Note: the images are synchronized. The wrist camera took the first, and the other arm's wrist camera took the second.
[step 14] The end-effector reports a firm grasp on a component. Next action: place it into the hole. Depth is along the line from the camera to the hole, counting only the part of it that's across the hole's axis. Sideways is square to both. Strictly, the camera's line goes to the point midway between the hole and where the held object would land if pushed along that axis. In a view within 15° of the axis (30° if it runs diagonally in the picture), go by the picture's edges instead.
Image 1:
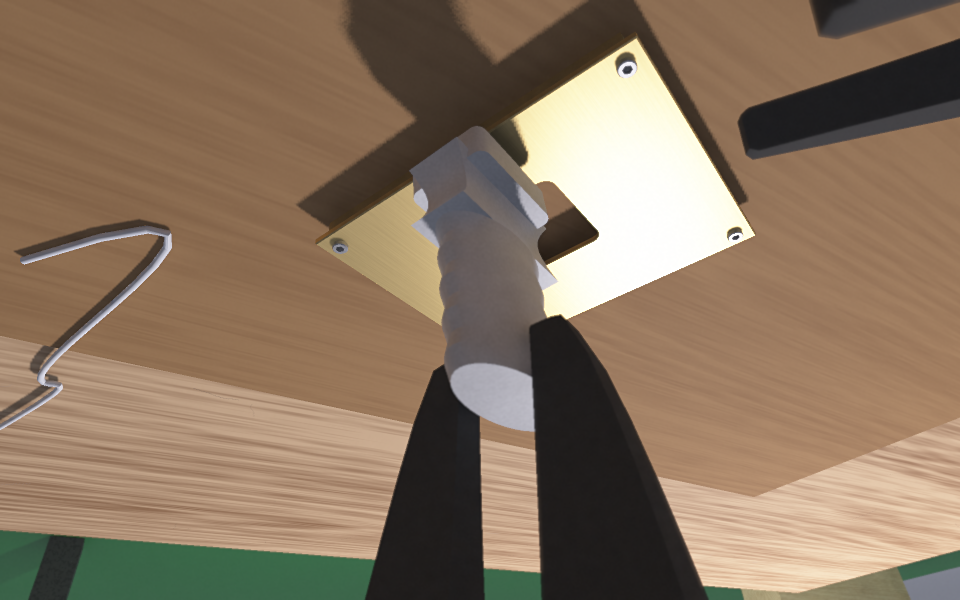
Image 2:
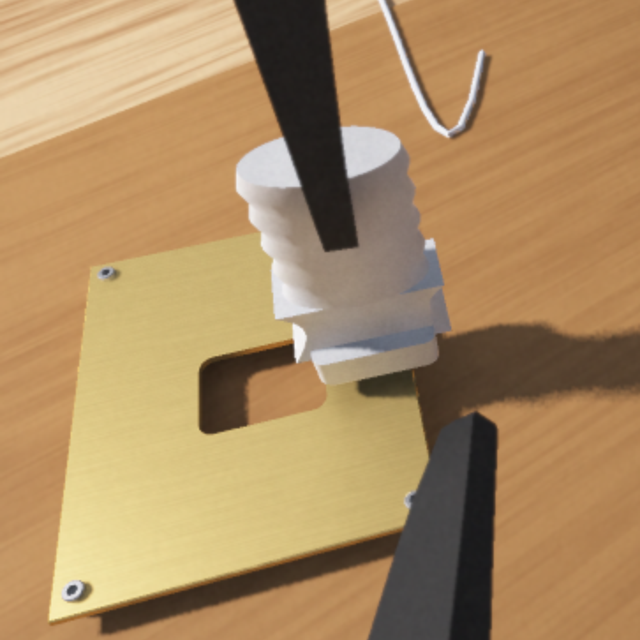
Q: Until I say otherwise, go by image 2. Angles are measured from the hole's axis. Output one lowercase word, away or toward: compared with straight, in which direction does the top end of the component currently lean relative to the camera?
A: toward
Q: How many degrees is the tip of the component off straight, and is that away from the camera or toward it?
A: 4°, away from the camera
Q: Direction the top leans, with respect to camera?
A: Toward the camera.
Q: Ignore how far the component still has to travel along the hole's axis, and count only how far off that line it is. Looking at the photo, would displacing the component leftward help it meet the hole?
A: Yes
